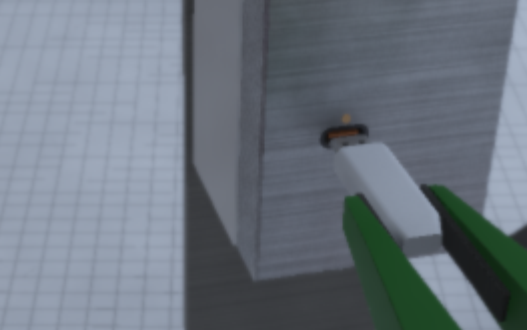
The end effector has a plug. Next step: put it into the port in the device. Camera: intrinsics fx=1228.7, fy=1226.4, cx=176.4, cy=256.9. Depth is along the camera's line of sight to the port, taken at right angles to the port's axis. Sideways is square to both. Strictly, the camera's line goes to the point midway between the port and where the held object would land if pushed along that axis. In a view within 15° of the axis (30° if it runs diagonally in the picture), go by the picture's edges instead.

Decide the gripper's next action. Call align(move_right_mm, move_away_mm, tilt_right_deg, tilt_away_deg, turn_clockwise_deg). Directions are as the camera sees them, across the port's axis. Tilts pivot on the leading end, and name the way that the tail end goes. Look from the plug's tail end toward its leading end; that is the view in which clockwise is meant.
align(0.0, -0.2, 0, 0, 0)
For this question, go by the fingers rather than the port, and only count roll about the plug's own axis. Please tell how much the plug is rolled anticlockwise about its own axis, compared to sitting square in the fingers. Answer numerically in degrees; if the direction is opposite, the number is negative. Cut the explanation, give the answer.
0
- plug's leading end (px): (347, 140)
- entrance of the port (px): (344, 136)
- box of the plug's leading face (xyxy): [329, 134, 366, 147]
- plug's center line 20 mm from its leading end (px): (382, 189)
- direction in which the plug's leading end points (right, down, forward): [-0.23, -0.56, 0.80]
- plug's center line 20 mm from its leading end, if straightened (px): (382, 189)
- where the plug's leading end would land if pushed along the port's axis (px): (345, 136)
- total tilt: 0°
